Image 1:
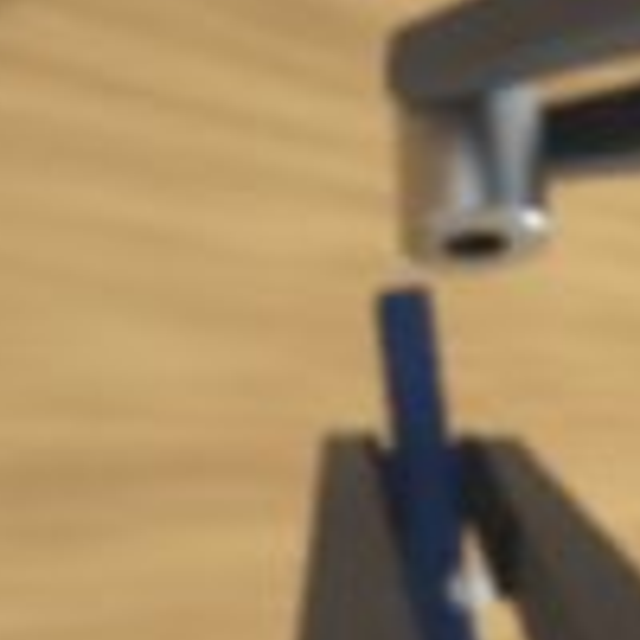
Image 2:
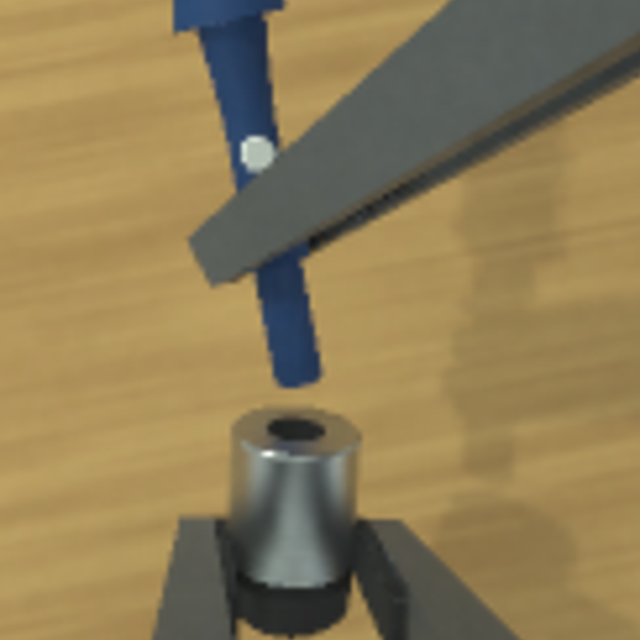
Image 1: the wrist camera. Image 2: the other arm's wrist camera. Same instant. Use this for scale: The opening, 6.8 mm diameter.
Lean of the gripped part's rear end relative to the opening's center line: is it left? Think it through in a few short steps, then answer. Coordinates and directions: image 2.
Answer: Leading end at (299, 379)
30 mm back along its center line: (254, 146)
If it were straight, that would be at (311, 142)
The difference has a component of 57.2 px left
At about 8.44 px/mm, that's 57.2 / 8.44 = 6.8 mm
Its rear end leans asin(6.8 / 30) = 13° that way, so its leading end points right
=> yes
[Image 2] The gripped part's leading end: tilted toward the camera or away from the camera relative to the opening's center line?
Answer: toward
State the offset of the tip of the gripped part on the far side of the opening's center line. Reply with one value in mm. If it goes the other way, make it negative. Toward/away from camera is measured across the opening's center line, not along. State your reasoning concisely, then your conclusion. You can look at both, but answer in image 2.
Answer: Image 2: leading end at (299, 379), opening at (295, 429)
Image 1: leading end at (401, 291), opening at (476, 245)
Let g be the gap along the axis, d the offset away from image 2's camera, and s the offset to the right in image 2
s ≈ 0.1 mm
In image 2 it looks 6.2 mm out along the axis: 0.92 g + 0.4 d = 6.2
In image 1 it looks -7.9 mm across the axis (right is positive): -0.92 d - 0.39 s = -7.9
Solving: g = 3.0 mm, d = 8.5 mm
=> 8.5
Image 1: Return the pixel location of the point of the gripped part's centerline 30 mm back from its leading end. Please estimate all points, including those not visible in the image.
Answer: (439, 594)
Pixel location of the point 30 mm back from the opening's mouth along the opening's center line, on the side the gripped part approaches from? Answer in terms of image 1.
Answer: (500, 546)
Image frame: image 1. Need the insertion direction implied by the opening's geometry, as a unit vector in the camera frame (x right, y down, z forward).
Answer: [0.00, -0.89, 0.46]
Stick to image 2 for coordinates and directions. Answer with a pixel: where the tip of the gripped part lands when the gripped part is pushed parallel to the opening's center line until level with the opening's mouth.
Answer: (298, 402)
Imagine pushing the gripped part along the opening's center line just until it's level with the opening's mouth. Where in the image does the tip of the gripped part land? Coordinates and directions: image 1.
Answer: (400, 264)
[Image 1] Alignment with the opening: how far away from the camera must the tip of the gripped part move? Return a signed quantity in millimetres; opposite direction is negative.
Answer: -3.5
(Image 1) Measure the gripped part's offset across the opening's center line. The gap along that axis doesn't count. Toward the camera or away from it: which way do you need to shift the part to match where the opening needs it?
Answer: Toward
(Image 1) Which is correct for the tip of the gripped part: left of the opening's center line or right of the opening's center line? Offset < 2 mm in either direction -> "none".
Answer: left
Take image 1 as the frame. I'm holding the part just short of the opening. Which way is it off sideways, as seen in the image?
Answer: Left.
